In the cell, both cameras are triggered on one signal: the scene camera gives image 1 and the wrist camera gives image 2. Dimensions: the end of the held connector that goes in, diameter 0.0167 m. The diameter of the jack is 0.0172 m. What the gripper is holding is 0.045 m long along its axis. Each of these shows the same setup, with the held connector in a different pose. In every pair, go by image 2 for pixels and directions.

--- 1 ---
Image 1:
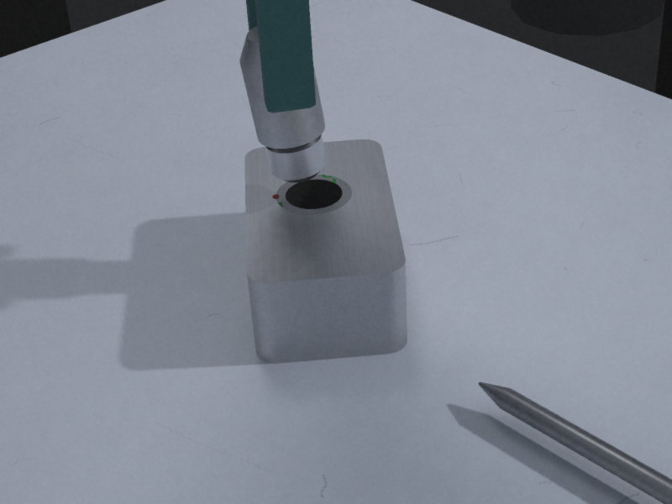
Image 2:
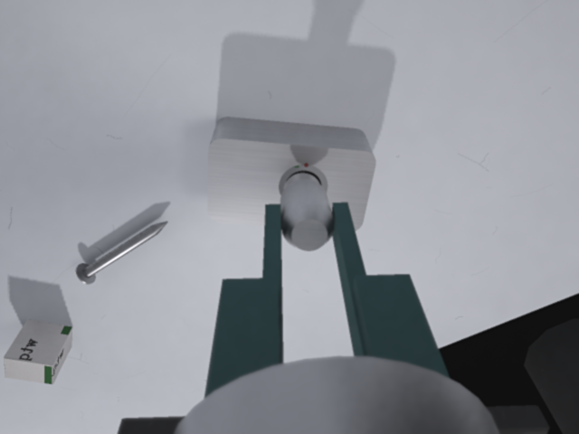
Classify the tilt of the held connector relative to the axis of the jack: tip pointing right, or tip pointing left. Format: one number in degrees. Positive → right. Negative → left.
-1
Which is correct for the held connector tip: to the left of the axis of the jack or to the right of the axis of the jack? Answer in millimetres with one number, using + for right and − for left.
-1
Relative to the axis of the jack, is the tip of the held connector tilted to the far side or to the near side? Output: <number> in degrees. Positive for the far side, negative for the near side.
7
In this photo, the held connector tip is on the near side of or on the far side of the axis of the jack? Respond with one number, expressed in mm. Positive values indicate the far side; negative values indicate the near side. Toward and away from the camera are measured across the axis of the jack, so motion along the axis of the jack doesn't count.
-4
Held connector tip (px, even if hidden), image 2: (301,188)
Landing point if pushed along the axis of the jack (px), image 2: (300,179)
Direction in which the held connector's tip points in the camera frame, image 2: [-0.04, -0.42, 0.91]
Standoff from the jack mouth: 9 mm

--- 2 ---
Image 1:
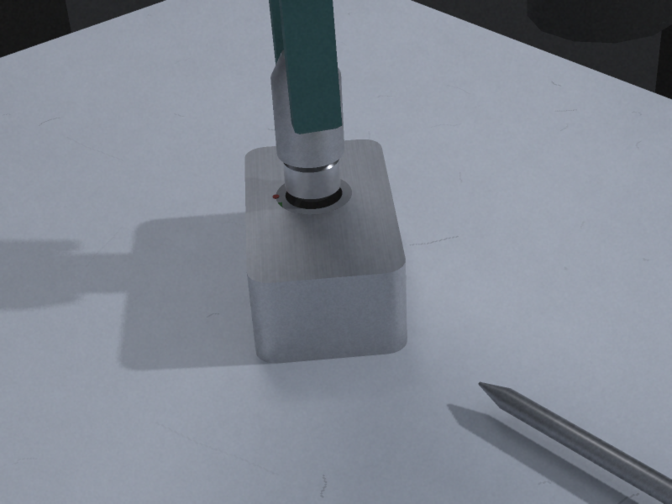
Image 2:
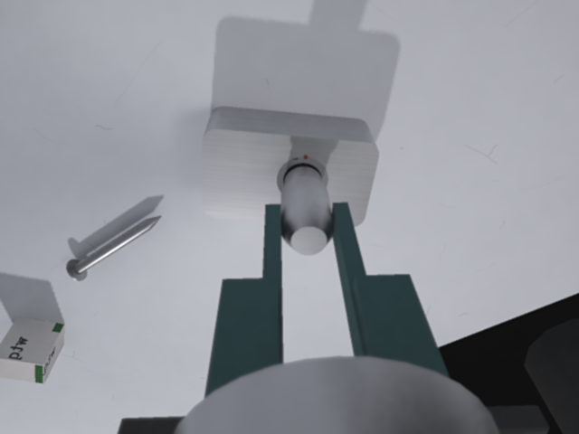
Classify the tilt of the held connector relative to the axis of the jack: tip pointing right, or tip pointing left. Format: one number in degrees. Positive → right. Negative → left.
0
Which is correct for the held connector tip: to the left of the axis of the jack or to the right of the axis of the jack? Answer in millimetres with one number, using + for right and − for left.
0
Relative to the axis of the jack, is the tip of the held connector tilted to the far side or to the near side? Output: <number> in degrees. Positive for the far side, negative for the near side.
0
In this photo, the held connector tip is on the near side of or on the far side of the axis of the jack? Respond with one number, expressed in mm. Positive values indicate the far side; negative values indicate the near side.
0
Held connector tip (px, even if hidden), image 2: (302,180)
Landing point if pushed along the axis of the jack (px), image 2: (302,180)
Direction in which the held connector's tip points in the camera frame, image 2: [-0.02, -0.55, 0.84]
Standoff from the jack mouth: 1 mm

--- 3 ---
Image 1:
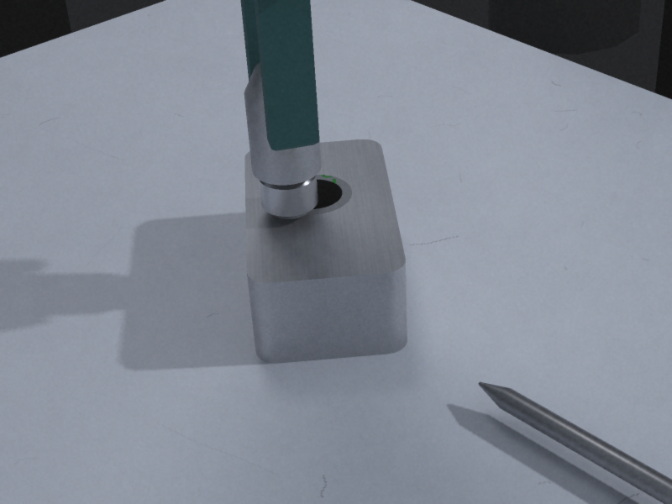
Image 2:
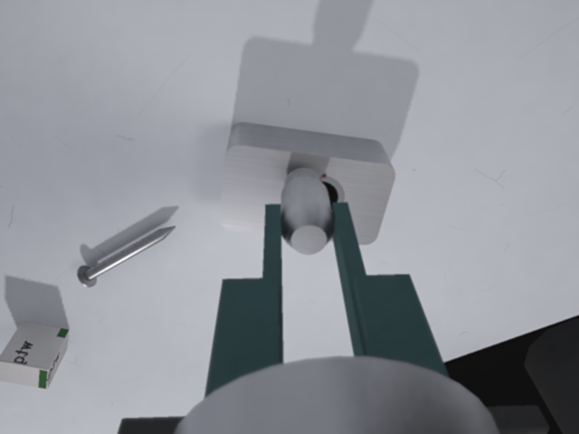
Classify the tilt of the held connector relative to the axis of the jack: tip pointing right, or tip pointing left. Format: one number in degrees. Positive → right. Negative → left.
0
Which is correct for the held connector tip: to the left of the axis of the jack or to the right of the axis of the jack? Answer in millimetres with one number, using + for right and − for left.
-7
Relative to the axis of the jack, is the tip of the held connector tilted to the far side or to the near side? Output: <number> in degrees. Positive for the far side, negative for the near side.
0
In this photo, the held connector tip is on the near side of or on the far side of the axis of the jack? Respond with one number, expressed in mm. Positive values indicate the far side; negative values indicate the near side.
-10
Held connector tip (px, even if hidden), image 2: (302,182)
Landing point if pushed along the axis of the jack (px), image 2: (302,181)
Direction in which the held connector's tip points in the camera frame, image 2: [-0.02, -0.53, 0.85]
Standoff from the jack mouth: 1 mm

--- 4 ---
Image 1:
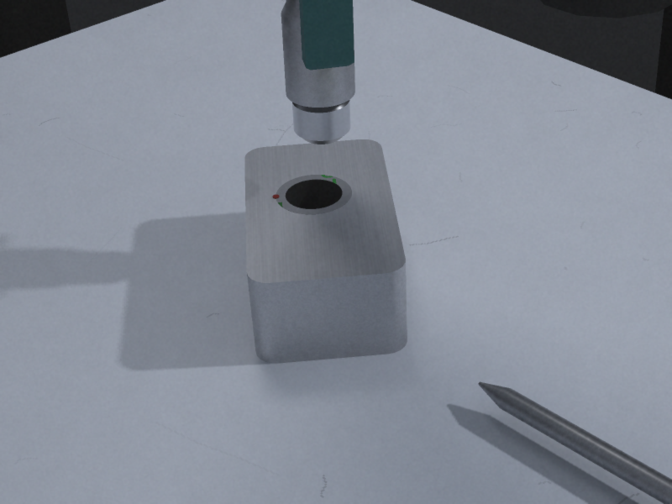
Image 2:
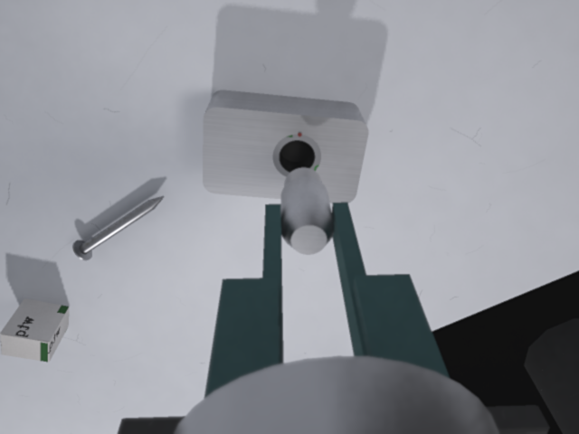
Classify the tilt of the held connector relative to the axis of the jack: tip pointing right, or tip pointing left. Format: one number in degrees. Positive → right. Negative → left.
0
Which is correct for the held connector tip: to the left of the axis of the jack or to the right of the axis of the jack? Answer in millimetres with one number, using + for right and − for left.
2
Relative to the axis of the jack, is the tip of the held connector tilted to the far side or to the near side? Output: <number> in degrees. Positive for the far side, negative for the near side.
-1
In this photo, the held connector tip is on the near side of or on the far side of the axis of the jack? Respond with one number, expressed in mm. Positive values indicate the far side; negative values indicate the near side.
4
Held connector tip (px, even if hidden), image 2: (302,182)
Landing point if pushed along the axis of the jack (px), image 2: (301,165)
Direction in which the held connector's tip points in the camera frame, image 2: [-0.02, -0.53, 0.85]
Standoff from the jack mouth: 19 mm

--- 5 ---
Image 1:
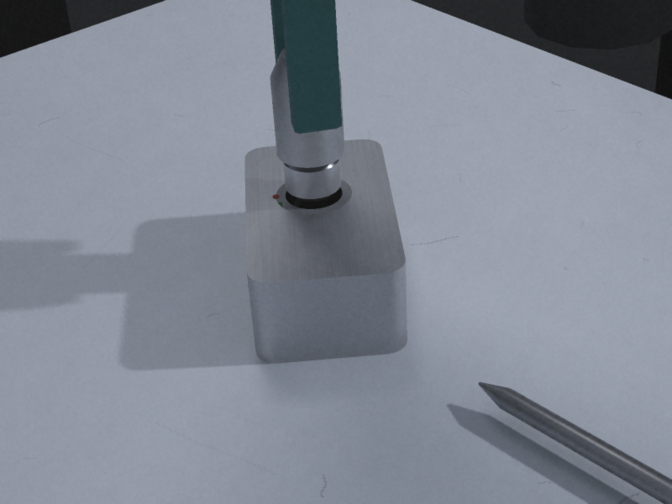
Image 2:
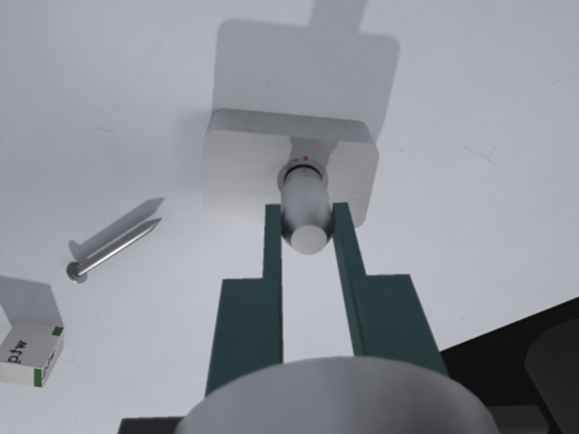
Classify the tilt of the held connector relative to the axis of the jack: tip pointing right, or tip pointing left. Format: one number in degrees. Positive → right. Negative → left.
0
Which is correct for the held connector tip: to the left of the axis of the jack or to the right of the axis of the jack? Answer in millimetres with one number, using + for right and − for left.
0
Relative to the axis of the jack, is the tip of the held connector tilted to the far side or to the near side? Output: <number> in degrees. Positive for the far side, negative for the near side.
0
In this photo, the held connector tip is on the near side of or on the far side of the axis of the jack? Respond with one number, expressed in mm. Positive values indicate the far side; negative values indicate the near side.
0
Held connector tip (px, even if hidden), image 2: (302,182)
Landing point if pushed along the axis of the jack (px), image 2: (302,181)
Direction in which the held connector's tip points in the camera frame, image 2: [-0.02, -0.53, 0.85]
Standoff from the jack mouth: 1 mm
